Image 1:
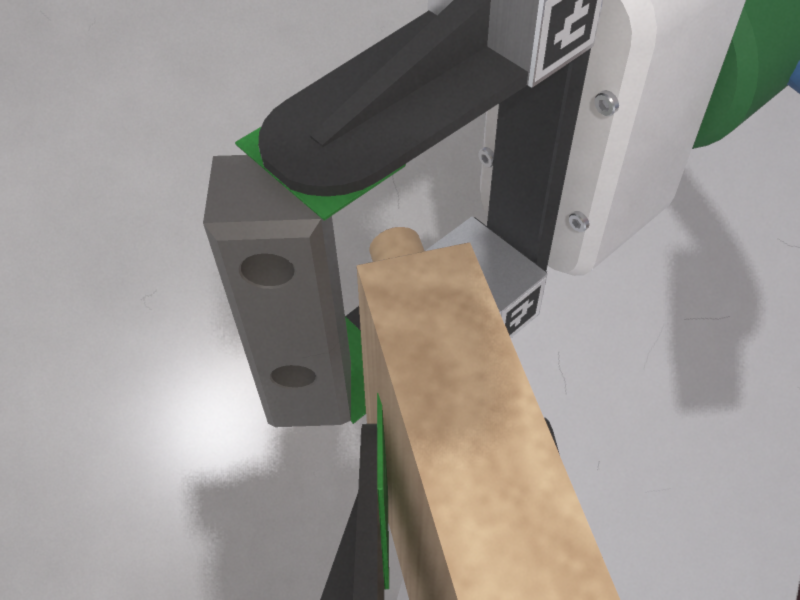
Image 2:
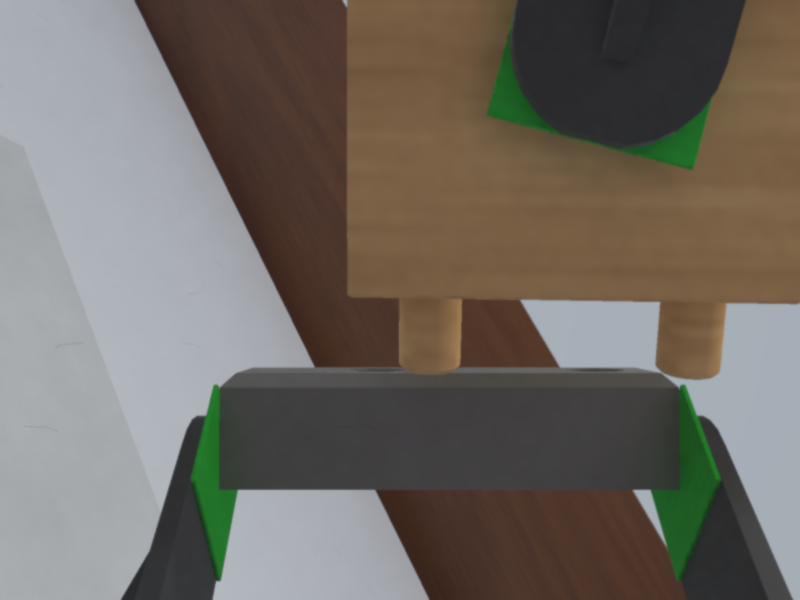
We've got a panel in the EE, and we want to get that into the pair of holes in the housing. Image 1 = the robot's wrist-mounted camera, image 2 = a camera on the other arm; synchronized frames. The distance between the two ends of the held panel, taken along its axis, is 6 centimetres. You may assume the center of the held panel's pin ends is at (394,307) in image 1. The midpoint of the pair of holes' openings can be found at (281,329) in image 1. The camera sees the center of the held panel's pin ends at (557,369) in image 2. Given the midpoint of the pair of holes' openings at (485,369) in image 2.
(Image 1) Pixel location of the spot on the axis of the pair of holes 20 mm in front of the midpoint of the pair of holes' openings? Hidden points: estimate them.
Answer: (274,434)
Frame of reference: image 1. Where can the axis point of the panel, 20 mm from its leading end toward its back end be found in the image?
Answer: (427,410)
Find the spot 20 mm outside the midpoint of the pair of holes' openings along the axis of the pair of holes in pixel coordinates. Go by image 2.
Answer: (484,236)
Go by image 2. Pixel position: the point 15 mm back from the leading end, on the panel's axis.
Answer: (563,251)
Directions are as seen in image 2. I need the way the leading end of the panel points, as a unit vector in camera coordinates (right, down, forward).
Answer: [-0.01, 0.98, 0.21]
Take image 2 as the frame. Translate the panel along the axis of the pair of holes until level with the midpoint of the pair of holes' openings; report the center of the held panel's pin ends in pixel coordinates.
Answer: (557,379)
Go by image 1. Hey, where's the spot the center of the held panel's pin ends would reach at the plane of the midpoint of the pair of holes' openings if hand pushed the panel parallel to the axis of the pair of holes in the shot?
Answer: (393,301)
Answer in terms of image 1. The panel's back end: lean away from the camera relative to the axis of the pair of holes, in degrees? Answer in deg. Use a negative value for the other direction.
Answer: -2
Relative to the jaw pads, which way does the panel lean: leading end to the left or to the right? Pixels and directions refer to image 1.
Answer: left
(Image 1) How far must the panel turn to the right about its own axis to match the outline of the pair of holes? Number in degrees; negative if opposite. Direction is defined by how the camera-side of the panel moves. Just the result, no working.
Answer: -1
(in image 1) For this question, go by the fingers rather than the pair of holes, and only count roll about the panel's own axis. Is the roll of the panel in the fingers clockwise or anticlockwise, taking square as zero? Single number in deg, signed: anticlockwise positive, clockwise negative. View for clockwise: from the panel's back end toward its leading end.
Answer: -1
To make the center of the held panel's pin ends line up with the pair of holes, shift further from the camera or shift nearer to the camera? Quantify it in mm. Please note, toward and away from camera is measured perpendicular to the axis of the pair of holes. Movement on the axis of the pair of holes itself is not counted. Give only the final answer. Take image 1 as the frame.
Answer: further, 8.9 mm
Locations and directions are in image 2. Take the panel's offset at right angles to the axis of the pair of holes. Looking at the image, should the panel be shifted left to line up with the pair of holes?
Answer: Yes
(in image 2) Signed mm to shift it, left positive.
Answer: 9.8 mm
